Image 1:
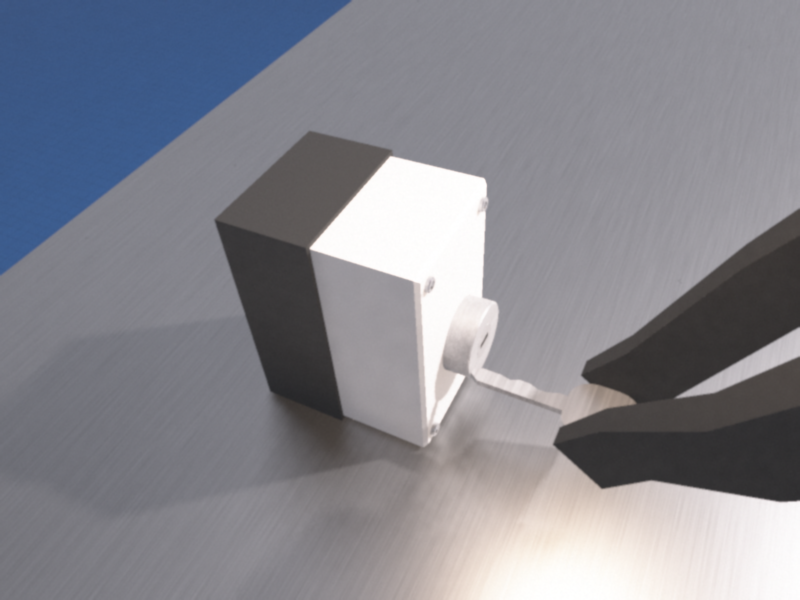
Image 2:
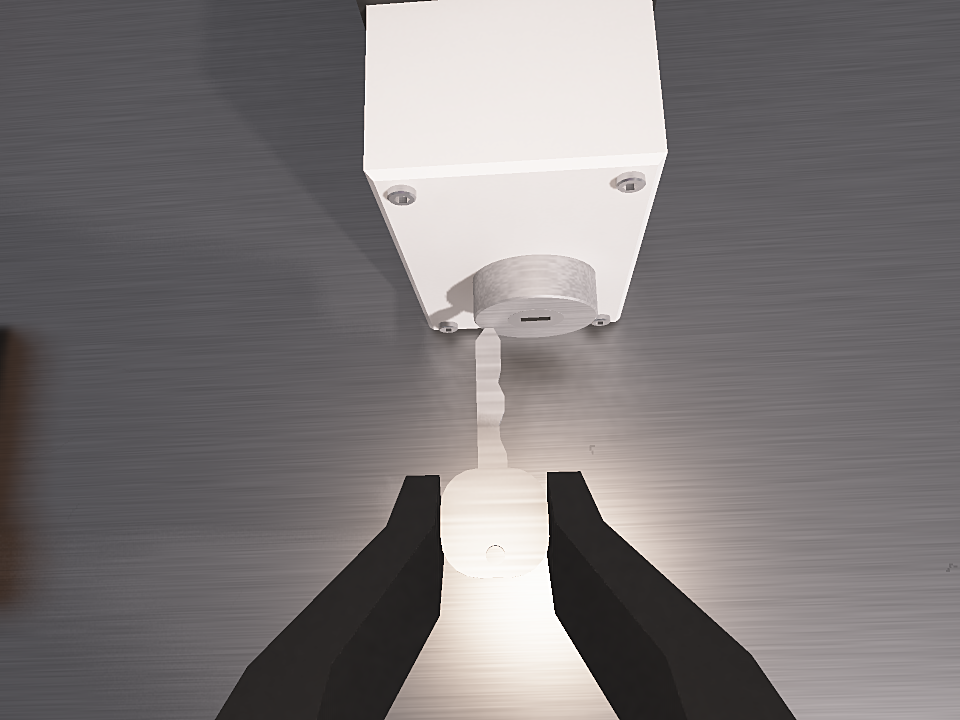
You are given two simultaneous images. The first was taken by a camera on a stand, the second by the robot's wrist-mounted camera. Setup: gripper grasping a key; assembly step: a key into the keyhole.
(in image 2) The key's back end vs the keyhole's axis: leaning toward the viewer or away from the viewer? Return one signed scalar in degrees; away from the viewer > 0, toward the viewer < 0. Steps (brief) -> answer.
If it were straight, the key would be seen about 71° from end-on
It's seen about 71° from end-on
Its back end leans 71 - 71 = 0°
Answer: 0
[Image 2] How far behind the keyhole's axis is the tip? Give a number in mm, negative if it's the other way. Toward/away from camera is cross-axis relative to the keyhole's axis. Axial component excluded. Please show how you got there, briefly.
Image 2: tip at (489, 329), keyhole at (535, 319)
Image 1: tip at (472, 372), keyhole at (484, 340)
Let g be the gap along the axis, d the offset away from image 2's camera, and s the offset to the right in image 2
s ≈ -10.4 mm
In image 2 it looks 1.8 mm out along the axis: 0.94 g + 0.33 d + 0.01 s = 1.8
In image 1 it looks 11.5 mm across the axis (down is positive): 0.65 d - 0.76 s = 11.5
Solving: g = 0.1 mm, d = 5.5 mm
Answer: 5.5
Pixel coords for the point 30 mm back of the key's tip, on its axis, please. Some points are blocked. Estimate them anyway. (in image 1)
(559, 403)
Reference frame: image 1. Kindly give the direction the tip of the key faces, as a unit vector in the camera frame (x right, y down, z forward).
[-0.89, -0.29, 0.35]
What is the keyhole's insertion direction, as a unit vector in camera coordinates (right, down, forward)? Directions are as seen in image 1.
[-0.89, -0.29, 0.35]
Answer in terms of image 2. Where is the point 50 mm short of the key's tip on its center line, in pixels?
(495, 557)
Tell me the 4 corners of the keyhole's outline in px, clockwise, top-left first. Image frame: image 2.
(520, 317), (550, 316), (550, 320), (520, 321)
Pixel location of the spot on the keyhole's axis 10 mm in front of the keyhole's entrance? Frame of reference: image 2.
(537, 362)
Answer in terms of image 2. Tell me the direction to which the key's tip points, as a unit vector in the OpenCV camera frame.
[-0.02, -0.96, 0.28]
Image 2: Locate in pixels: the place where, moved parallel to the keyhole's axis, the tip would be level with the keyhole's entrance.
(489, 328)
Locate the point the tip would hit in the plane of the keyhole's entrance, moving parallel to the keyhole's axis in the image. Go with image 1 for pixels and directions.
(471, 372)
